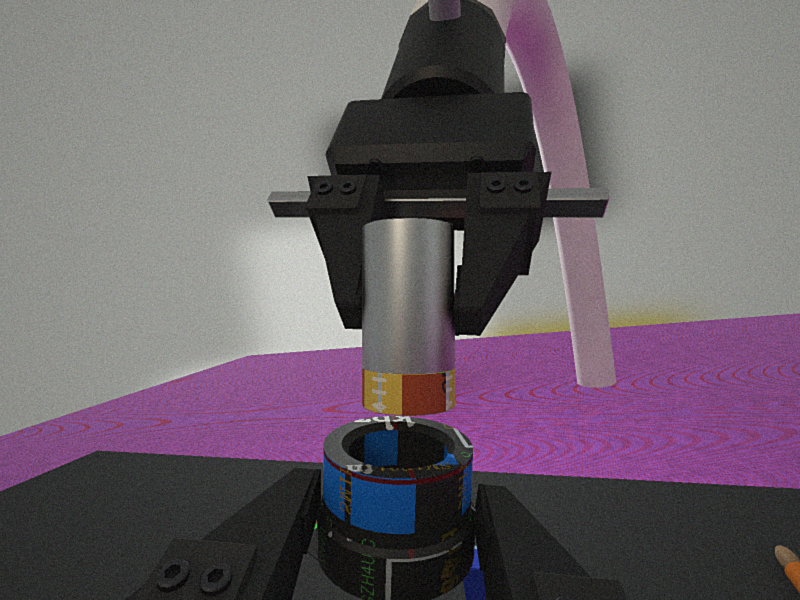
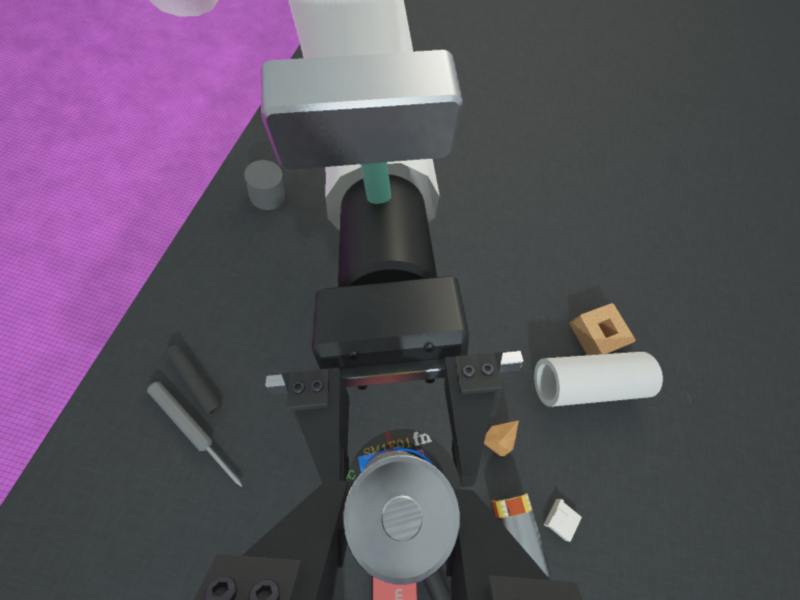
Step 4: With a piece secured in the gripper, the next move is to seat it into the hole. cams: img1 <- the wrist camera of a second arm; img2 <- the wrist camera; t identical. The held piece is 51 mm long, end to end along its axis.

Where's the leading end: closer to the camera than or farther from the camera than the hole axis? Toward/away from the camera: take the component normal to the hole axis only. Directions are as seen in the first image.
farther
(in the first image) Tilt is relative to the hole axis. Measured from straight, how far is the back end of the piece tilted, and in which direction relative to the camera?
5°, away from the camera
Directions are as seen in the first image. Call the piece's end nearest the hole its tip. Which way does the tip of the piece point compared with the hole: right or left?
Right
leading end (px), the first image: (408, 404)
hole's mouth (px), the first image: (398, 441)
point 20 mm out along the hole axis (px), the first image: (400, 371)
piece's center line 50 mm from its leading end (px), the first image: (408, 227)
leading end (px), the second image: (395, 491)
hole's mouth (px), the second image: (402, 488)
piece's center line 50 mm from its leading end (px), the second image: (401, 517)
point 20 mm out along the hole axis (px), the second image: (403, 489)
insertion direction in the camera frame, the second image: [0.00, 0.40, 0.92]
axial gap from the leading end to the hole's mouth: 10.5 mm
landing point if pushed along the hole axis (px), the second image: (395, 491)
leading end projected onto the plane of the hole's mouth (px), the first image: (407, 441)
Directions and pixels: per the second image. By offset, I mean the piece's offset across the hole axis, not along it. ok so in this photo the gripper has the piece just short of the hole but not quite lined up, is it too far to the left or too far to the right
too far to the left
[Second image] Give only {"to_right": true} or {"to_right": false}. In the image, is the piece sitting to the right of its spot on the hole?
{"to_right": false}
